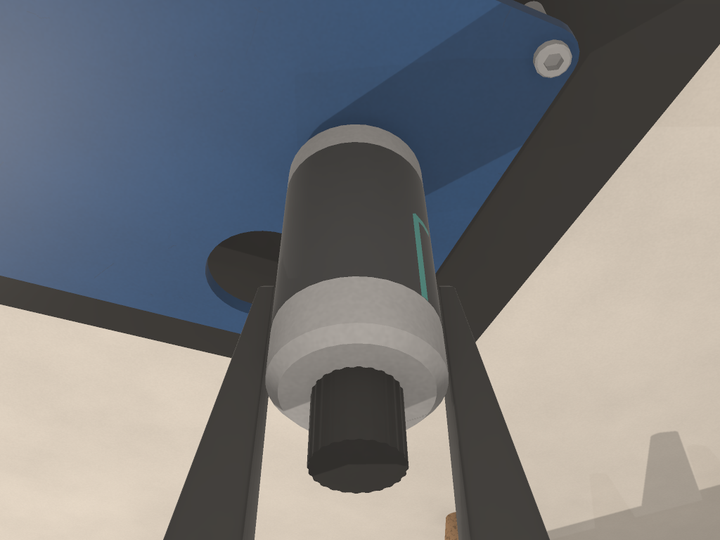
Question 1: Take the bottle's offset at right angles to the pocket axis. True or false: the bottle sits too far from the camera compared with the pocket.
False
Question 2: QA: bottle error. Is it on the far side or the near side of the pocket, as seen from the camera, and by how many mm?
Near side, 33 mm
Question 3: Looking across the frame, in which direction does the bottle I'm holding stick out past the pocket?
To the right.
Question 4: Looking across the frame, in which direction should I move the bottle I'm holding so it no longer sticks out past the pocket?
To the left.
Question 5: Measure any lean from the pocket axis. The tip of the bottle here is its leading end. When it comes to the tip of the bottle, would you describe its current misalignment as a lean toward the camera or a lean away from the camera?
Away
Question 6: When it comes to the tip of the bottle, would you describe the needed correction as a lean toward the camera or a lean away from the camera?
Toward
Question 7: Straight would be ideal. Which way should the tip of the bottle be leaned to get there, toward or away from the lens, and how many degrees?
Toward the lens, 2°
